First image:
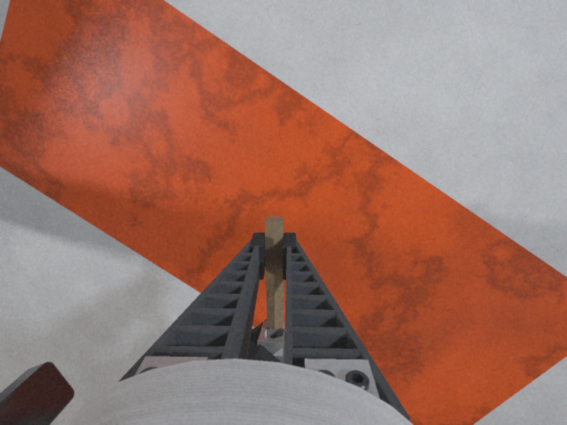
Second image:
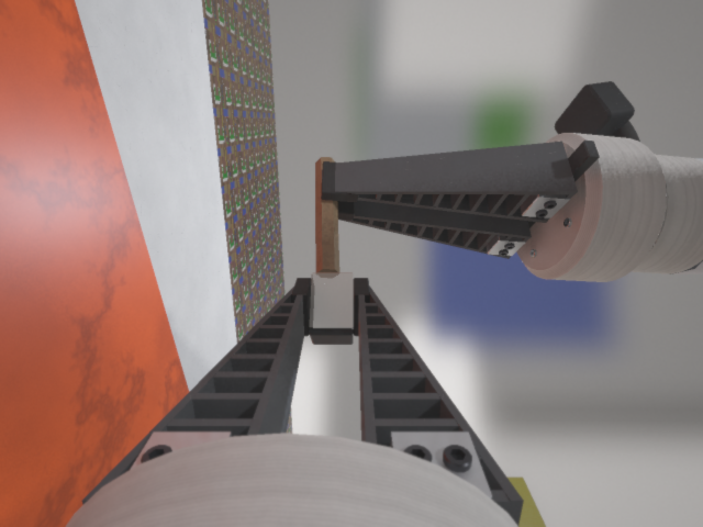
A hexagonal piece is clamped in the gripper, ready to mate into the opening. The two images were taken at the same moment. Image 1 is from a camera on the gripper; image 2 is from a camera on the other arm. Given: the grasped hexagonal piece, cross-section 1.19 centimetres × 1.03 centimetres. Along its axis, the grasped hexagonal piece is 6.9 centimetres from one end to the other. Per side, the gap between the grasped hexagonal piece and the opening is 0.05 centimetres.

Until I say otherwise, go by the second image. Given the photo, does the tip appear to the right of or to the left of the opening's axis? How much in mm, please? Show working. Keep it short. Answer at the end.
Tip at [327, 273], opening at [333, 279]
Gap along the axis ≈ 3.3 mm
Pushed straight in, it lands at [327, 279]
Its miss has a component of 5.6 px to the left
Scale that way ≈ 2.05 px/mm
Offset = 5.6 / 2.05 = 2.7 mm
Final answer: Left, 2.7 mm
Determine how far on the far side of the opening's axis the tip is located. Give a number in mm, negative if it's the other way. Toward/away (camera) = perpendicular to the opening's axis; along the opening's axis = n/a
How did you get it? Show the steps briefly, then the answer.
The second image: tip at [327, 273], opening at [333, 279]
The first image: tip at [275, 324], opening at [274, 331]
Let g be the gap along the axis, d the offset away from the second image's camera, and s the offset to the right in the second image
s ≈ -2.7 mm
In the second image it looks 2.9 mm out along the axis: 0.91 g - 0.41 d = 2.9
In the first image it looks 0.6 mm across the axis (right is positive): 0.99 d - 0.12 s = 0.6
Solving: g = 3.3 mm, d = 0.3 mm
Final answer: 0.3
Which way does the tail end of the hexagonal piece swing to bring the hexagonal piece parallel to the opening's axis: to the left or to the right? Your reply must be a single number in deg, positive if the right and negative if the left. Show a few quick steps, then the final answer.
Tip at [327, 273]
30 mm back along its center line: [326, 221]
If it were straight, that would be at [329, 221]
The difference has a component of 2.5 px to the left
At about 1.91 px/mm, that's 2.5 / 1.91 = 1.3 mm
Its tail end leans asin(1.3 / 30) = 2° that way, so its tip points to the right
Final answer: 2
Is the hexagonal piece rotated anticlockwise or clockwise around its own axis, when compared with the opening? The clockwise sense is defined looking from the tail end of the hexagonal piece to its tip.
Anticlockwise
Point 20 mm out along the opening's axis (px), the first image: [274, 303]
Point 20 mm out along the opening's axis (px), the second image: [334, 244]
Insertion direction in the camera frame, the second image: [0.00, 0.89, -0.45]
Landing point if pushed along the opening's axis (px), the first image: [275, 328]
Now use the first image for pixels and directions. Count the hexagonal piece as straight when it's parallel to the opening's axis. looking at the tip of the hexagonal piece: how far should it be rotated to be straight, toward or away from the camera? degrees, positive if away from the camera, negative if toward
+3°
